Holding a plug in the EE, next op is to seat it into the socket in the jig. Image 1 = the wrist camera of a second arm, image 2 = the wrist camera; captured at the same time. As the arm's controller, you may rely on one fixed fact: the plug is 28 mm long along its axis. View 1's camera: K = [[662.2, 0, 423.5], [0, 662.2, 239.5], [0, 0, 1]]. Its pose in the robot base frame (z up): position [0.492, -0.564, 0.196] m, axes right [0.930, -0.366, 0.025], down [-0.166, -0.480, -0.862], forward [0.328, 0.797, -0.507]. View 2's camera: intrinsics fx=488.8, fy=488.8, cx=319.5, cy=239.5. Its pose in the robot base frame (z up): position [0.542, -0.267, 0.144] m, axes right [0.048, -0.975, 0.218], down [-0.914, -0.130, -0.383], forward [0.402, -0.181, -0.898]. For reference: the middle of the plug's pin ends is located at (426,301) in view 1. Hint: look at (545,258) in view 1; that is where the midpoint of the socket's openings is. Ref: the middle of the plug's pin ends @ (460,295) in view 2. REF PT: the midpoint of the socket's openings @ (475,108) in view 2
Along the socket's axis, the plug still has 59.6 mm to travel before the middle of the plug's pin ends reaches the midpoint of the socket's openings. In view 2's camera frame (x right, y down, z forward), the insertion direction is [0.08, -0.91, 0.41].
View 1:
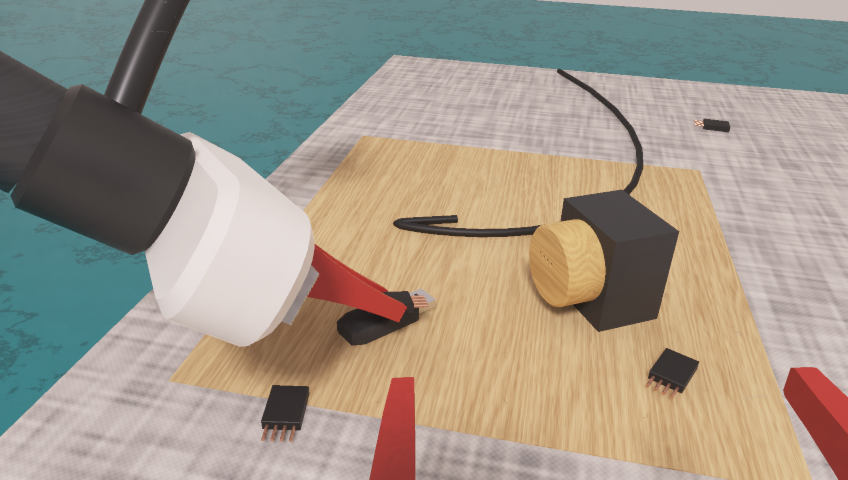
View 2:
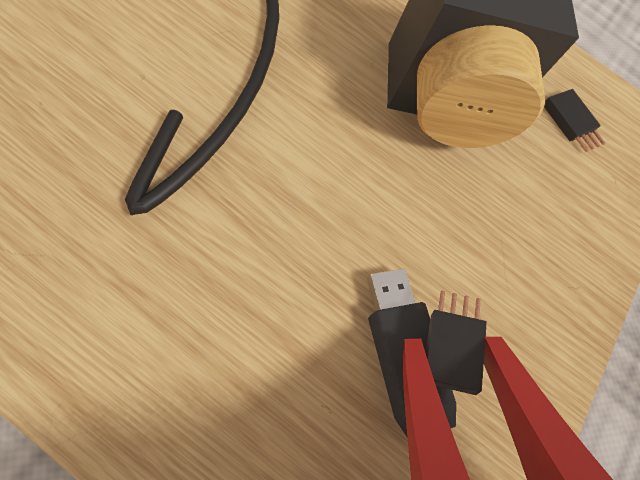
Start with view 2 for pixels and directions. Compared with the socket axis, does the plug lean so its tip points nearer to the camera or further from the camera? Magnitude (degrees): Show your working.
If it were straight, the plug would be seen about 72° from end-on
It's seen about 64° from end-on
Its tail end leans 72 - 64 = 8° nearer to the camera, so its tip points further from the camera
=> further, 8°
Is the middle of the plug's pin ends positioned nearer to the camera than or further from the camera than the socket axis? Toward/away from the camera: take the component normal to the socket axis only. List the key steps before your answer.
View 2: tip at (460,295), socket at (475,108)
View 1: tip at (426,301), socket at (545,258)
Let g be the gap along the axis, d the offset away from view 2's camera, and s the offset to the right in view 2
s ≈ -7.3 mm
In view 2 it looks 52.8 mm out along the axis: 0.78 g + 0.62 d + 0.02 s = 52.8
In view 1 it looks 9.3 mm across the axis (down is positive): 0.99 d + 0.11 s = 9.3
Solving: g = 59.8 mm, d = 10.2 mm
=> further
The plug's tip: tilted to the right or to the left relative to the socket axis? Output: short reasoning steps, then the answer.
Tip at (460,295)
20 mm back along its center line: (453,360)
If it were straight, that would be at (463,363)
The difference has a component of 9.1 px to the left
At about 3.73 px/mm, that's 9.1 / 3.73 = 2.4 mm
Its tail end leans asin(2.4 / 20) = 7° that way, so its tip points to the right
=> right
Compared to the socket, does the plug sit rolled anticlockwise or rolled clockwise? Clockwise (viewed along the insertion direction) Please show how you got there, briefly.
Across its tip, its midline runs from (440,291) to (480,299)
Matched to the socket, that would run from (442,289) to (478,301)
So it's rolled about 13° anticlockwise
=> anticlockwise
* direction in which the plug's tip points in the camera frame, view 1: [0.98, -0.02, 0.19]
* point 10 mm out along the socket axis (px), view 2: (476,134)
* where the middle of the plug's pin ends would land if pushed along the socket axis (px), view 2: (453,130)
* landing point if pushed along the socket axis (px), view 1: (541,279)
